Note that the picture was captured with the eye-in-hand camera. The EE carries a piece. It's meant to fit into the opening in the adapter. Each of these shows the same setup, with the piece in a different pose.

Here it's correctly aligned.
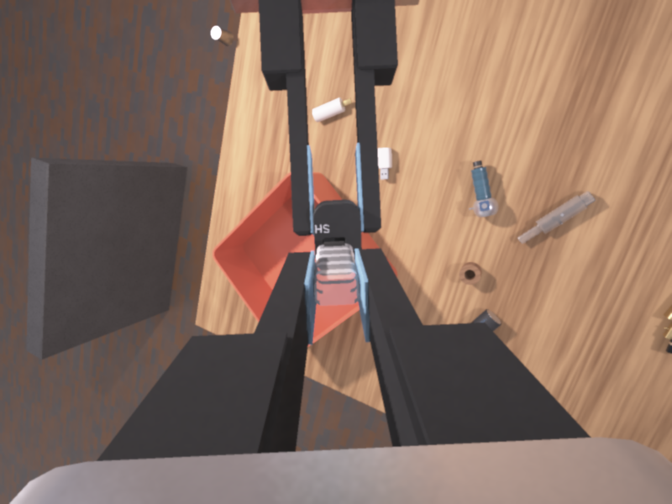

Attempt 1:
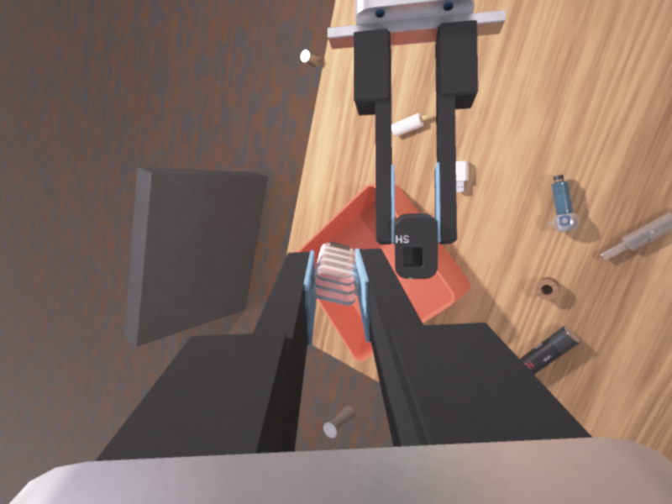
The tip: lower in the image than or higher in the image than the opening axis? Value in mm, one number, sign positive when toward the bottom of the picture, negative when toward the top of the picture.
-7
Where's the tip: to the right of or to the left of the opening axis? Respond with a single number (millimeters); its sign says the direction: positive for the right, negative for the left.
-34
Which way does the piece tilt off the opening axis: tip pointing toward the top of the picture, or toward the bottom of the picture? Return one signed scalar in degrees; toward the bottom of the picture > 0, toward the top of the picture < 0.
1

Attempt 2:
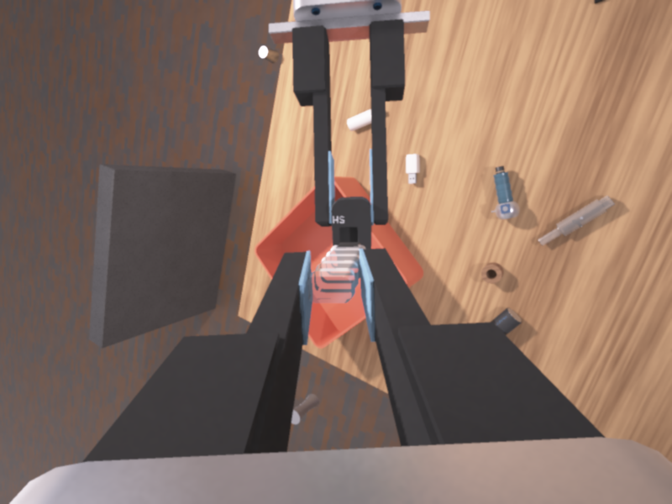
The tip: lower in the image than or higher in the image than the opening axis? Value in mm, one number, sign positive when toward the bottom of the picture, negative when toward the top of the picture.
-1
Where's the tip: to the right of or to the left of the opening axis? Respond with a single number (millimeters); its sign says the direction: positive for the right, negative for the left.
4
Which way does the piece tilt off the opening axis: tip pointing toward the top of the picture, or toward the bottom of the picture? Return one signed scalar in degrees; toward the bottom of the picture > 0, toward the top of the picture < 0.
0

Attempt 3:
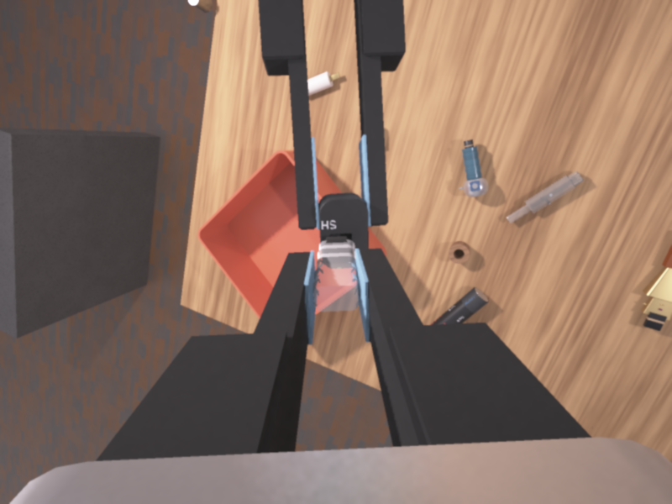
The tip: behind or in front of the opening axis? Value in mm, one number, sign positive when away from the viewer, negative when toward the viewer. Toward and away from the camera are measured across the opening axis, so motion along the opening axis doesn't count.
-1
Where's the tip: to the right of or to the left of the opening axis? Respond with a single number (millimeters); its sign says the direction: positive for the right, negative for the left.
-2

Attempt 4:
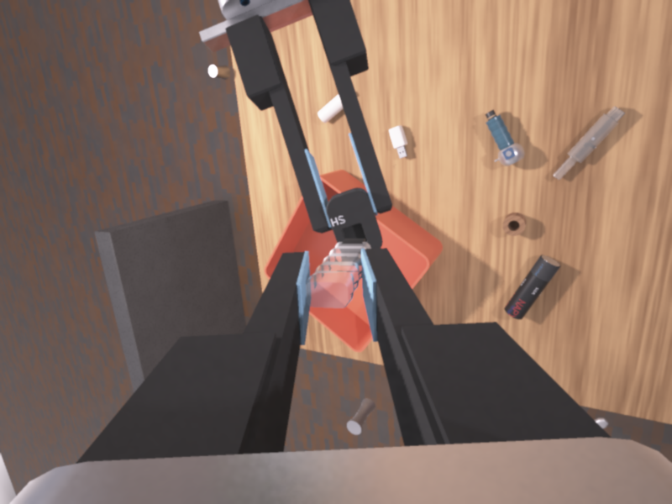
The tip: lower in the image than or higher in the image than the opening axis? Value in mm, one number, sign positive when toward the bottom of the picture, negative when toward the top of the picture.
2
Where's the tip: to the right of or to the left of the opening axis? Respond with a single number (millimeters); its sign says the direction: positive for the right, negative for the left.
1
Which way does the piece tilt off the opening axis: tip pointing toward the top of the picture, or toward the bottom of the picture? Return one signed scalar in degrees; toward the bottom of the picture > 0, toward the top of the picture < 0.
-2

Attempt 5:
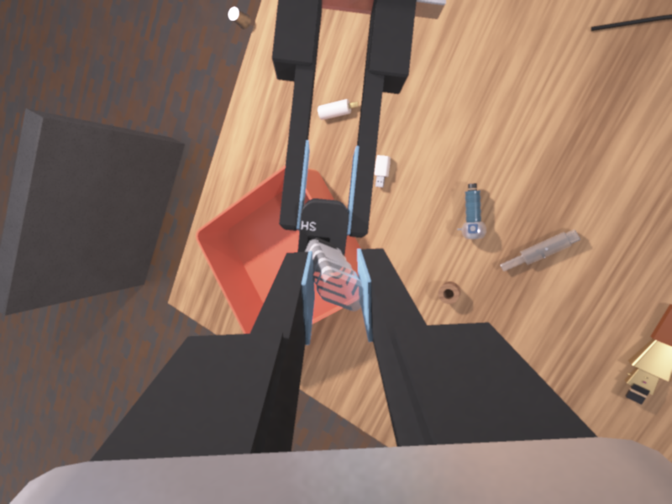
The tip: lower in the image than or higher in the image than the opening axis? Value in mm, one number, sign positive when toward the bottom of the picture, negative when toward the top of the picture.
0
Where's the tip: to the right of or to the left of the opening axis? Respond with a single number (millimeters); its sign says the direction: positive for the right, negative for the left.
2
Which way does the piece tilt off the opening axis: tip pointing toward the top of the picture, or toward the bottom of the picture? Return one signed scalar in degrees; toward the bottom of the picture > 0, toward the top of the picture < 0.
-1

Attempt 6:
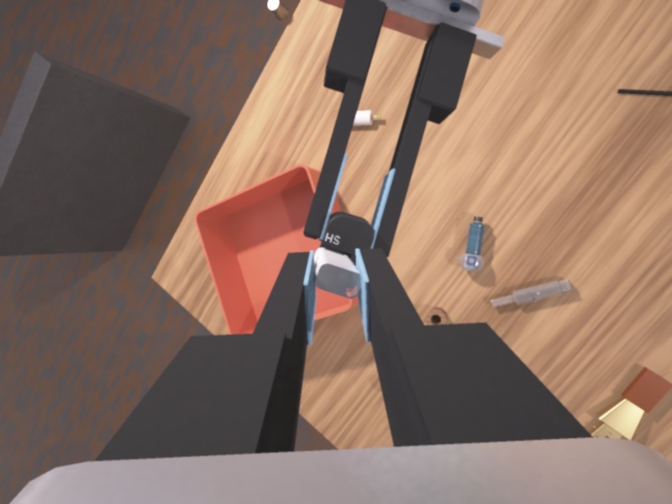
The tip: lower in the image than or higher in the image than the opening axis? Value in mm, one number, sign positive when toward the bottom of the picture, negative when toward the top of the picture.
-1
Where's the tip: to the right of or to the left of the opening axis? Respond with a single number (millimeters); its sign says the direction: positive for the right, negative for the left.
-3
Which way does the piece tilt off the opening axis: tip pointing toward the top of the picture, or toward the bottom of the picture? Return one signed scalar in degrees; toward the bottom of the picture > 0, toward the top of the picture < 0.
7

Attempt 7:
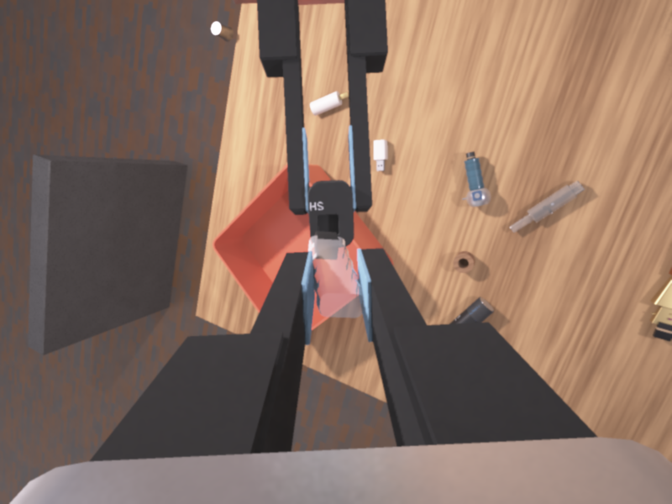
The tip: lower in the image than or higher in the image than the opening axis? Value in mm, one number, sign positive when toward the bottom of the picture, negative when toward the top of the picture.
4
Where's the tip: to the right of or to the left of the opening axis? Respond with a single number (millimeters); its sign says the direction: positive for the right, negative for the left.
-1
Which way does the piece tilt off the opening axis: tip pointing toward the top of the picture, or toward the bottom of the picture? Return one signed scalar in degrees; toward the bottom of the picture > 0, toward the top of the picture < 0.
-10
